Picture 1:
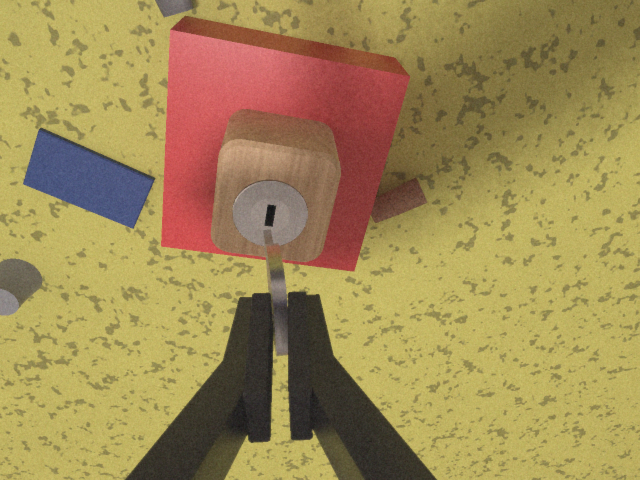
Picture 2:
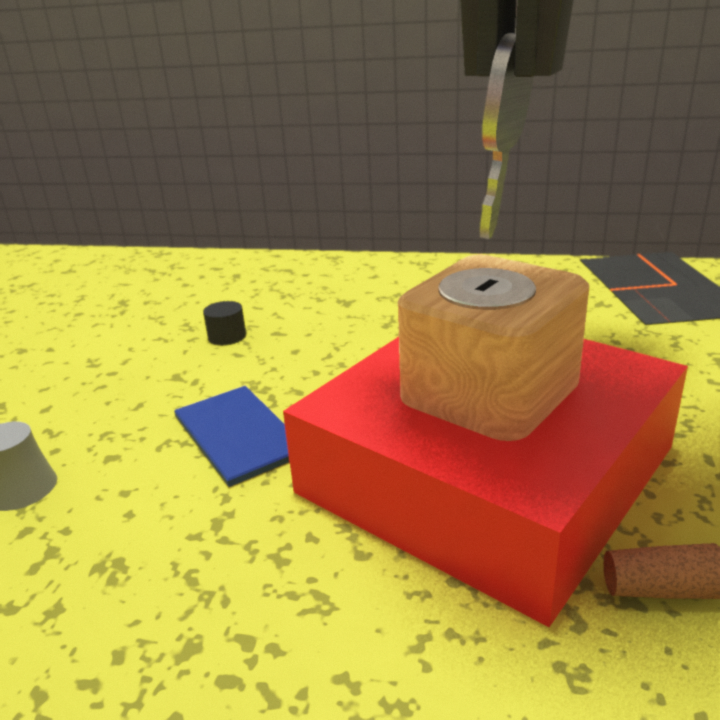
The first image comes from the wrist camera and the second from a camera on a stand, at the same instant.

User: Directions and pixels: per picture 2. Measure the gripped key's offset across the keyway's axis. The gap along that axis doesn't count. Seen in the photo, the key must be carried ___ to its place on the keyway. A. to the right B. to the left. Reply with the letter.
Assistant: A
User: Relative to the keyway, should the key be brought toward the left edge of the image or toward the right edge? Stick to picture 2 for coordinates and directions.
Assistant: It should be brought toward the right edge.
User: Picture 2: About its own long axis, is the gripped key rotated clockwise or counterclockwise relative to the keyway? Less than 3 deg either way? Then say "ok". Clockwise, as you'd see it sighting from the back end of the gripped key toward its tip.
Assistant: Counterclockwise
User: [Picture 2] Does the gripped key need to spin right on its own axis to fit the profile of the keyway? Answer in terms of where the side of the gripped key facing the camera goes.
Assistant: No
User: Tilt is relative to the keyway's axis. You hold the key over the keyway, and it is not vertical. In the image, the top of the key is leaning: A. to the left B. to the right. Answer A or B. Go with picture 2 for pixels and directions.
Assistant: B
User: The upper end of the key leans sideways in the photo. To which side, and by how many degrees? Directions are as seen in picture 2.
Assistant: Right, 7°
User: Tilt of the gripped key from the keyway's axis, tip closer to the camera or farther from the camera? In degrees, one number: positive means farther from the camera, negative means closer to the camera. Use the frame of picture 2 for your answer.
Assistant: -3
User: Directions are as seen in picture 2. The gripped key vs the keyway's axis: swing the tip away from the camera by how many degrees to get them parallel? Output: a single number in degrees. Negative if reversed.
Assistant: 3
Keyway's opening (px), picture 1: [270, 215]
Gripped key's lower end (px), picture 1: [267, 237]
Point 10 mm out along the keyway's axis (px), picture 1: [269, 229]
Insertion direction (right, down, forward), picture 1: [-0.06, -0.53, 0.84]
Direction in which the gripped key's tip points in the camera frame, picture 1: [-0.16, -0.45, 0.88]
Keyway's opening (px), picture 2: [486, 285]
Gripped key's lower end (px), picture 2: [485, 237]
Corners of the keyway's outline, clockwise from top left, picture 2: [473, 289], [489, 279], [499, 281], [483, 291]
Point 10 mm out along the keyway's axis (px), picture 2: [487, 252]
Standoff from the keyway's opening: 15 mm
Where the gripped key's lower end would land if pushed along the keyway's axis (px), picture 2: [484, 285]
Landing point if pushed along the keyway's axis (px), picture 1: [268, 216]
